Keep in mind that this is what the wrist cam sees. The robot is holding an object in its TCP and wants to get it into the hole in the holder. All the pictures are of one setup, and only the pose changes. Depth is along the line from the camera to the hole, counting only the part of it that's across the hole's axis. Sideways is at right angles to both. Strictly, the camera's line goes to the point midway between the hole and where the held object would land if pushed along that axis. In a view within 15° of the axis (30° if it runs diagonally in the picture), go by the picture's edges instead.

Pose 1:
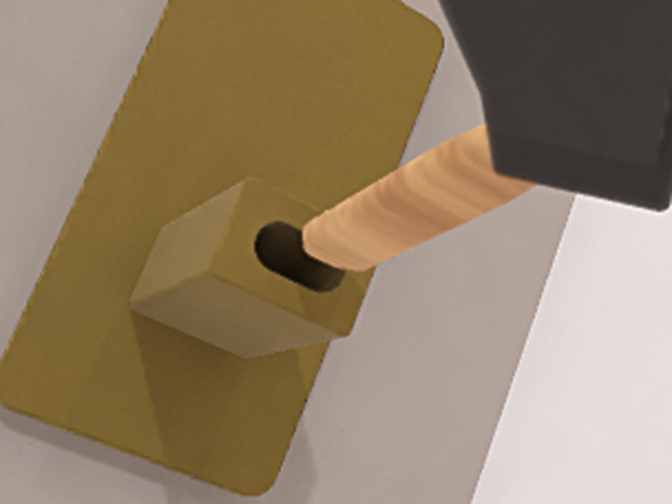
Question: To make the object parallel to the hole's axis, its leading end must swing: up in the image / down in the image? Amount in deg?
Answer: up, 3 degrees

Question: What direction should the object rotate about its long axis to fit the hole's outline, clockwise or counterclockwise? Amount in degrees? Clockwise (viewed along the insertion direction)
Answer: 0 degrees

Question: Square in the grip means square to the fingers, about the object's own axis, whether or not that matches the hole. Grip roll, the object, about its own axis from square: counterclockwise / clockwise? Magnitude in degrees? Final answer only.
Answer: 0 degrees

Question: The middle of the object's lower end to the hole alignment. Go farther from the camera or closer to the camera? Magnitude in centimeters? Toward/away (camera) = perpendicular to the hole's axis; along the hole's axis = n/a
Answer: closer, 0.24 cm

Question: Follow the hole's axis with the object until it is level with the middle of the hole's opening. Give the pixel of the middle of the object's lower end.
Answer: (320, 254)

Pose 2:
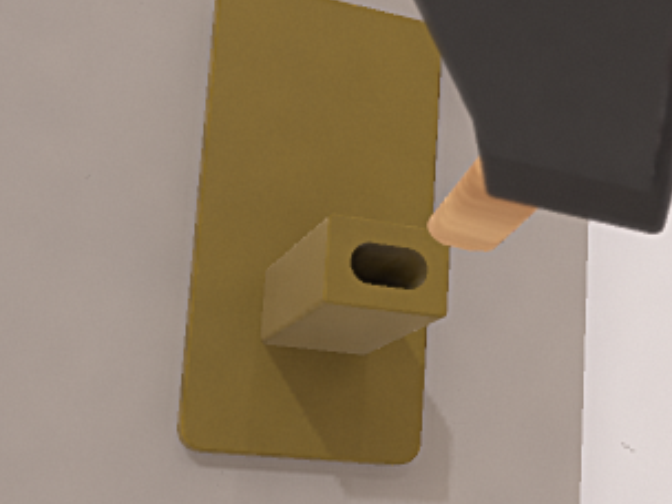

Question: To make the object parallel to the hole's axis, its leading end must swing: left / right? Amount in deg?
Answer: left, 9 degrees

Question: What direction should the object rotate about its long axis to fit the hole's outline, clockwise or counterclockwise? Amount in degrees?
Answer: counterclockwise, 8 degrees

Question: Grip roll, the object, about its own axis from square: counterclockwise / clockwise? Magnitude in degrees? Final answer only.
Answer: counterclockwise, 8 degrees

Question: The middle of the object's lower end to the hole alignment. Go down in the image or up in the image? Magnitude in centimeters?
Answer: up, 0.20 cm

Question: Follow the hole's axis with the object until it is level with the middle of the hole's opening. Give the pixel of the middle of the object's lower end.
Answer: (390, 279)

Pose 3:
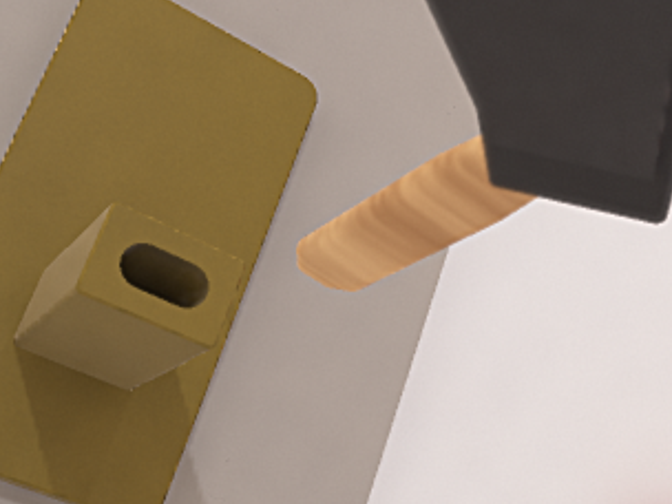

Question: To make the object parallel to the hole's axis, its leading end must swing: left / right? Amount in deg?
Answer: 0 degrees

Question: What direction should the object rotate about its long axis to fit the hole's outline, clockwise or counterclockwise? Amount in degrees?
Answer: counterclockwise, 7 degrees

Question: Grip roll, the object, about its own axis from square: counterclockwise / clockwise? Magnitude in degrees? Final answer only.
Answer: clockwise, 7 degrees

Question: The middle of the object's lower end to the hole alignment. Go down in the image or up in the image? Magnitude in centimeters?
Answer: up, 0.28 cm

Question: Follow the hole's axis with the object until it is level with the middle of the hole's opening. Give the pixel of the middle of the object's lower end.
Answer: (249, 308)

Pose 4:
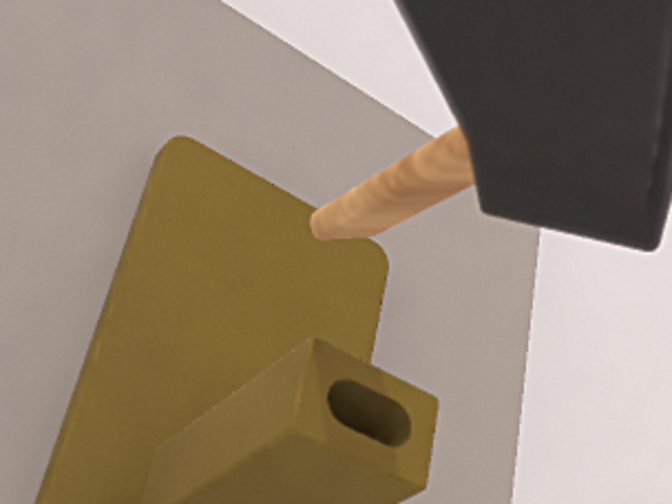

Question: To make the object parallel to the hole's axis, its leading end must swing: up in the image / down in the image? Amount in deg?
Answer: down, 6 degrees

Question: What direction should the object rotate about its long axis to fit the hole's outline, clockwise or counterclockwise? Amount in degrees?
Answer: clockwise, 29 degrees

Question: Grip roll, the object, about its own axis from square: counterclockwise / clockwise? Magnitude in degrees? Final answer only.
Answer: counterclockwise, 29 degrees

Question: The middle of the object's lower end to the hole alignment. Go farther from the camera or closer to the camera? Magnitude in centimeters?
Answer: closer, 1.19 cm

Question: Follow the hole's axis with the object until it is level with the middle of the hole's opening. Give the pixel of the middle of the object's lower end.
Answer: (329, 233)

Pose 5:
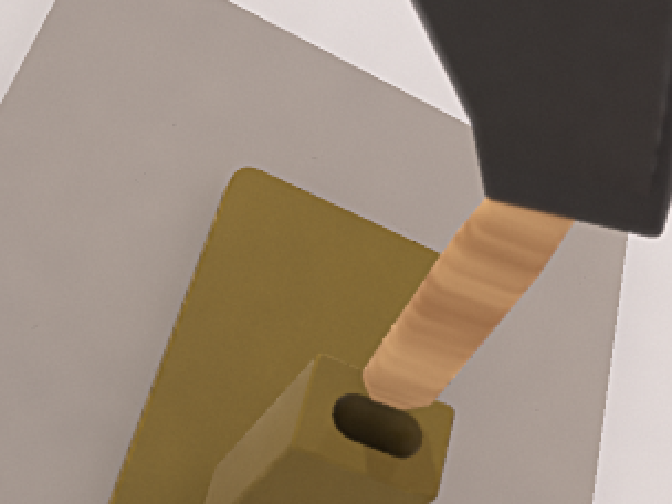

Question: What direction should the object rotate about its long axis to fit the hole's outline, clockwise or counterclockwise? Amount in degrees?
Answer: clockwise, 1 degree

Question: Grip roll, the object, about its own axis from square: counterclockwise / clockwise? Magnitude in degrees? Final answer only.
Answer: counterclockwise, 2 degrees

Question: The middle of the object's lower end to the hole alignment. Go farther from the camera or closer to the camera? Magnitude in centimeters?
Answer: closer, 0.34 cm

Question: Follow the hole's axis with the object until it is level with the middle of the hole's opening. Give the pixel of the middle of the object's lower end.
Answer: (386, 400)

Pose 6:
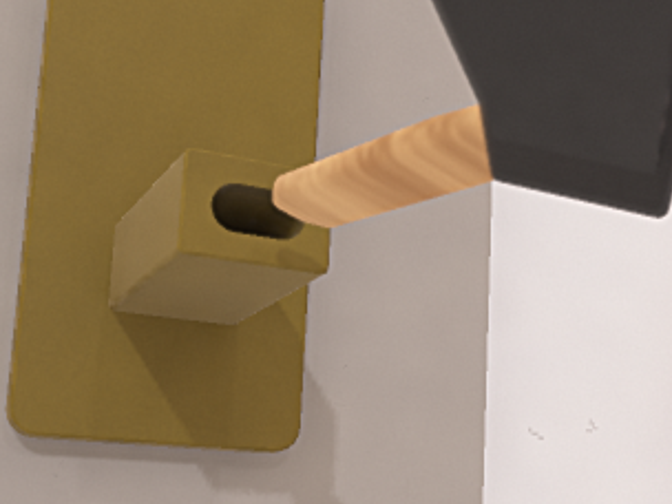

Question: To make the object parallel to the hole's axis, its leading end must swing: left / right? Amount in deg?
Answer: right, 7 degrees

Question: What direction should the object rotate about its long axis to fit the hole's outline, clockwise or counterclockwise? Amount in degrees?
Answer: counterclockwise, 17 degrees

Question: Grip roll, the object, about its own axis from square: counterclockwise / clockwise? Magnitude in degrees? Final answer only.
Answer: 0 degrees

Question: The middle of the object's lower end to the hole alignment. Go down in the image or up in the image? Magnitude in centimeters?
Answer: up, 0.10 cm

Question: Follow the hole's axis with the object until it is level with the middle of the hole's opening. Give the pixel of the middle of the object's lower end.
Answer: (272, 221)

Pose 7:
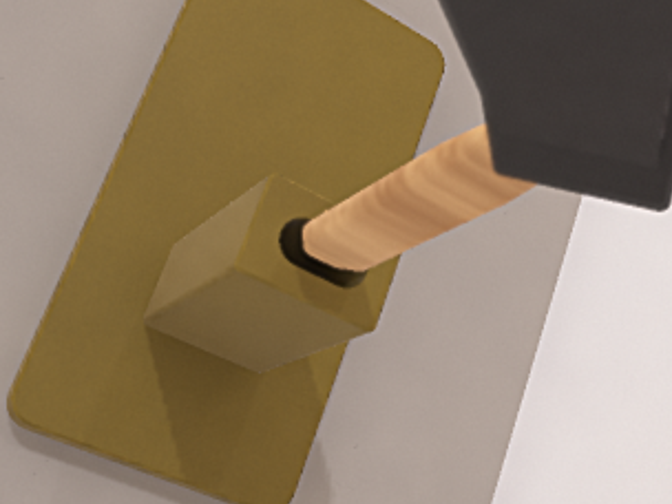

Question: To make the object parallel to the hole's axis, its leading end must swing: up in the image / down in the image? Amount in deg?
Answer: 0 degrees

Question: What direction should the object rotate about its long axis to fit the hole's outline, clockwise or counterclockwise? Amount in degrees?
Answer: 0 degrees

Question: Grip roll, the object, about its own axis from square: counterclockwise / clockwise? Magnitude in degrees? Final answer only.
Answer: 0 degrees

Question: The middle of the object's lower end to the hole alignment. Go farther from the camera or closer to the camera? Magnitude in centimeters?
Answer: 0.00 cm

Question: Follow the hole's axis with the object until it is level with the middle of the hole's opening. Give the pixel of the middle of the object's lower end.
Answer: (324, 253)

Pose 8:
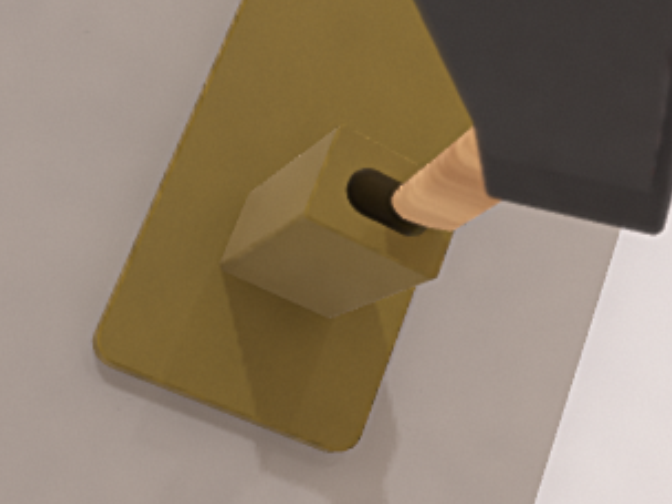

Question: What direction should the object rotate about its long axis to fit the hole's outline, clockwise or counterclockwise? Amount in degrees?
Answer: clockwise, 6 degrees

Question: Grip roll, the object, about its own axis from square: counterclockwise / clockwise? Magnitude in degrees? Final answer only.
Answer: counterclockwise, 5 degrees

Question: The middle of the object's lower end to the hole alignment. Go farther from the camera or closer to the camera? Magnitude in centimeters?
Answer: closer, 0.24 cm

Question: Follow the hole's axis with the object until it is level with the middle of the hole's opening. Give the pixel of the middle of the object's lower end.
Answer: (416, 216)
